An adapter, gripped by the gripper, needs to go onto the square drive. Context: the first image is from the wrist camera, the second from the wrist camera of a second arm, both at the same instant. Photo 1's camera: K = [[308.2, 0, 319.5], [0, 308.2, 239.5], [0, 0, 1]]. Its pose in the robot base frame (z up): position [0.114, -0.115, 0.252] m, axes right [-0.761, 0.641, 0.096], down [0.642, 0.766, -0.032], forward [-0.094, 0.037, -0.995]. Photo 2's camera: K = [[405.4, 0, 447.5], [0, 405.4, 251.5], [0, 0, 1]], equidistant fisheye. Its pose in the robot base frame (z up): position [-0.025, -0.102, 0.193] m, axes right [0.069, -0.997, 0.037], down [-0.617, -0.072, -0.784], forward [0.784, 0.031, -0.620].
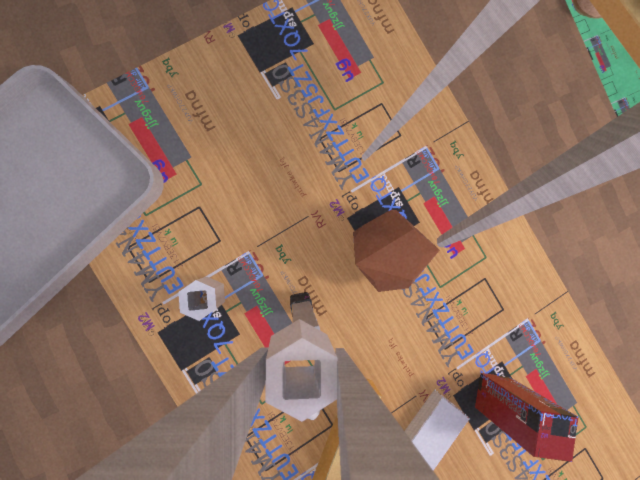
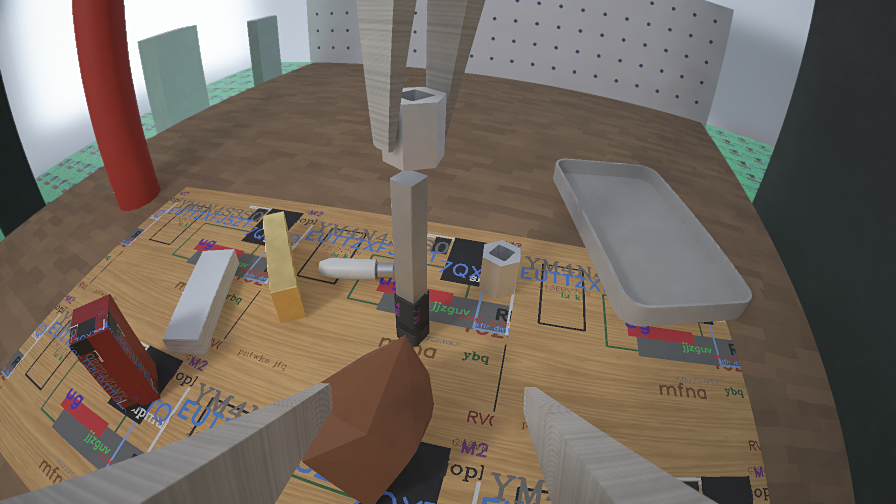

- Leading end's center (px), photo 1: (299, 351)
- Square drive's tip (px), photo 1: (308, 342)
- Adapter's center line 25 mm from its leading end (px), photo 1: (301, 374)
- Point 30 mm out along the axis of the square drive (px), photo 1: (313, 366)
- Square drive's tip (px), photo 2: (408, 177)
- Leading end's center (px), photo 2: (413, 157)
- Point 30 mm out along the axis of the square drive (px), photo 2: (408, 114)
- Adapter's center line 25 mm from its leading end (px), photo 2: (413, 105)
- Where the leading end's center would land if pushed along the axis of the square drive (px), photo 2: (413, 172)
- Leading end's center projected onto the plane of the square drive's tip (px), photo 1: (298, 346)
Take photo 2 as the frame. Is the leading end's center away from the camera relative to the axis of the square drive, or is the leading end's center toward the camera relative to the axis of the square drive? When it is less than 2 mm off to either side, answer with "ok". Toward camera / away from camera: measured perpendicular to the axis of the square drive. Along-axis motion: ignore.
Away
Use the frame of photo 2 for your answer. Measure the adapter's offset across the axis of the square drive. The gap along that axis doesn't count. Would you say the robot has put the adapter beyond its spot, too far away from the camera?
Yes
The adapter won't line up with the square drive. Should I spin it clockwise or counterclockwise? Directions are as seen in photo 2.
Spin it 10.6° counterclockwise.
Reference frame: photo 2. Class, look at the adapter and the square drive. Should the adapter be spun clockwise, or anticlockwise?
anticlockwise
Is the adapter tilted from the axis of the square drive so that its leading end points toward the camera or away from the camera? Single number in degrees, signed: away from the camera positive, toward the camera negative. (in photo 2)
0.0
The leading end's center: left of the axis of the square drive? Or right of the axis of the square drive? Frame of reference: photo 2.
Right
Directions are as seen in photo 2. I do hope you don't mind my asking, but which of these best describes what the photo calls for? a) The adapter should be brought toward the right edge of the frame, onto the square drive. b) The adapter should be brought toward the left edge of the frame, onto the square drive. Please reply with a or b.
b
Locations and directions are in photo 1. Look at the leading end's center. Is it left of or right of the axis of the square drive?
Left
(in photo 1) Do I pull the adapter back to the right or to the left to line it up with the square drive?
right
